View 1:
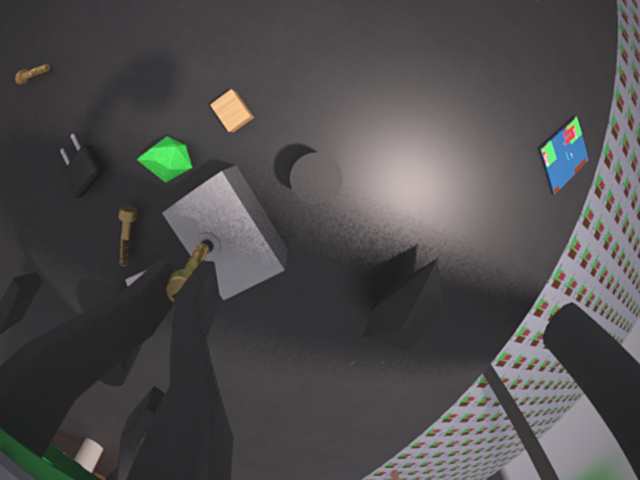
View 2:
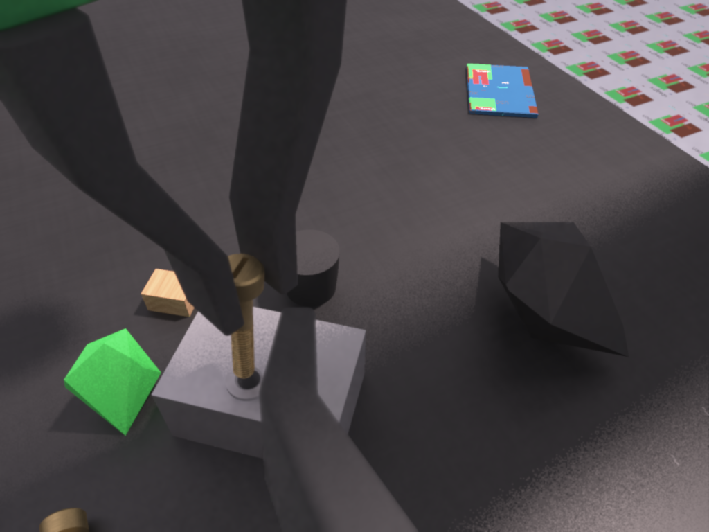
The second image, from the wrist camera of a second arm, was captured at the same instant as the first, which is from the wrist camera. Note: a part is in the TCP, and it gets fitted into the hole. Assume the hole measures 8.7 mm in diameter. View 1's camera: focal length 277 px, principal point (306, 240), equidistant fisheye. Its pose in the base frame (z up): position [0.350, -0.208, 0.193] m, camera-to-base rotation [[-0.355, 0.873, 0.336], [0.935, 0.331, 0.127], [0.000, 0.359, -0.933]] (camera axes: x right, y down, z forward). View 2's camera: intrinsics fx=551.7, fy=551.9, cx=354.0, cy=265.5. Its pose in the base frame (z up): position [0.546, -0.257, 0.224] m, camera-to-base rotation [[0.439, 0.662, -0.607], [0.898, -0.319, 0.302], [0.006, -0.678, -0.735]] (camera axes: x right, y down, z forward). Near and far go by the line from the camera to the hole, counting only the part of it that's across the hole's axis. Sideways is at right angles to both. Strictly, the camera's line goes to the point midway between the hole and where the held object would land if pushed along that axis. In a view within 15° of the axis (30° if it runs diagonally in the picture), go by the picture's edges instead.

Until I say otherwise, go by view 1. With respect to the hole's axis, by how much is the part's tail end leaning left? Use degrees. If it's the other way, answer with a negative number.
-5.7
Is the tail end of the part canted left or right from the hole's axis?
right
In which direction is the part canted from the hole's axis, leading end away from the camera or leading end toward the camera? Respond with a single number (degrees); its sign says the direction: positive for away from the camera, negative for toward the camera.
+6.3
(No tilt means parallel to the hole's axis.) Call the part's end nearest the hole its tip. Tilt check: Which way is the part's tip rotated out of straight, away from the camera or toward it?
The tip is rotated 6.3° away from the camera.
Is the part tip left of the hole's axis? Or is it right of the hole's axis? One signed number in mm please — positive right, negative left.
-0.9
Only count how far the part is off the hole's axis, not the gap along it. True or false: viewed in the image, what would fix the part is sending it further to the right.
True
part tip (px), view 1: (202, 249)
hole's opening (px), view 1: (206, 246)
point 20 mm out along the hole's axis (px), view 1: (195, 260)
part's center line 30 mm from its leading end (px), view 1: (191, 271)
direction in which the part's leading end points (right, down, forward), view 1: [-0.15, -0.35, 0.93]
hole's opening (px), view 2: (248, 378)
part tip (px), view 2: (243, 370)
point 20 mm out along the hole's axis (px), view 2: (240, 347)
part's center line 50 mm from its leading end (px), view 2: (239, 269)
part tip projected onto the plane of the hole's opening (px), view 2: (246, 378)
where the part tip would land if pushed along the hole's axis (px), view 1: (205, 245)
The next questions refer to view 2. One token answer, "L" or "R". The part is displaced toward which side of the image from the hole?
L
